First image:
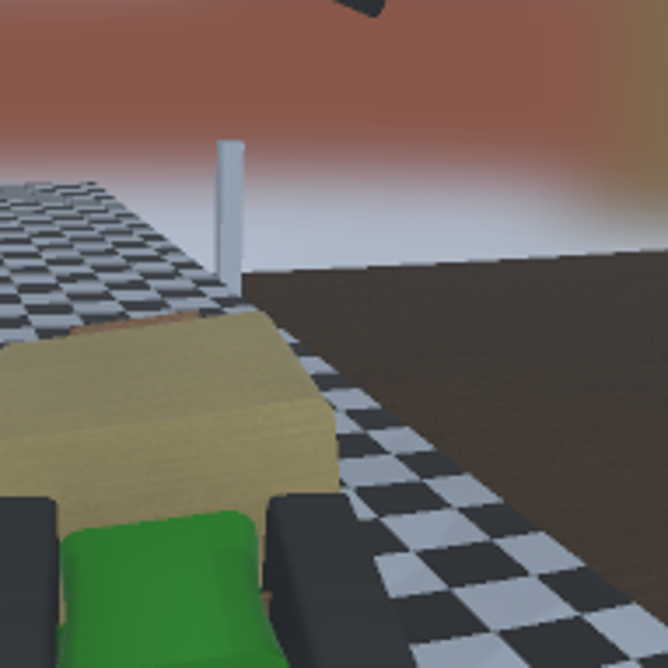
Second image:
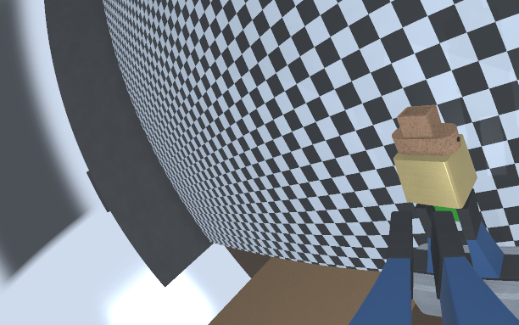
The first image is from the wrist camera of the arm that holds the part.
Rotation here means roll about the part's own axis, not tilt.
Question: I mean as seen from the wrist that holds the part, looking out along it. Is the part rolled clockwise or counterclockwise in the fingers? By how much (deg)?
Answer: Counterclockwise, 8°
